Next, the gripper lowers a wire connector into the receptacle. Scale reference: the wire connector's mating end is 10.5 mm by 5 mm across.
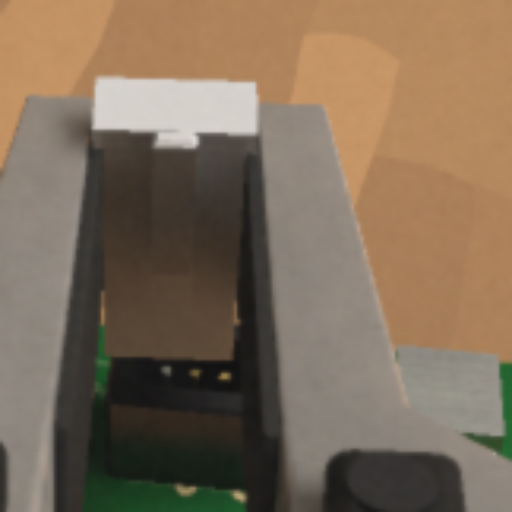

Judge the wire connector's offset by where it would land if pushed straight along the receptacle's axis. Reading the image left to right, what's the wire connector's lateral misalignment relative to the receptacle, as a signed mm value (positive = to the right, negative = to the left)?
-2 mm
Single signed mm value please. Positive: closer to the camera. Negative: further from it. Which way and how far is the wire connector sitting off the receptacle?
1
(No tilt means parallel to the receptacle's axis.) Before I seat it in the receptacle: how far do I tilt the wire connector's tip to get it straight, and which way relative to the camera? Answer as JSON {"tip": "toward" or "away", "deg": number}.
{"tip": "away", "deg": 2.4}
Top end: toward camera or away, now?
away
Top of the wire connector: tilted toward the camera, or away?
Away
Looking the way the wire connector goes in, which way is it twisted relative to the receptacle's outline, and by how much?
Counterclockwise, 4.1°
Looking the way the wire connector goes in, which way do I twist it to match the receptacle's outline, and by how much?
Clockwise, 4.1°
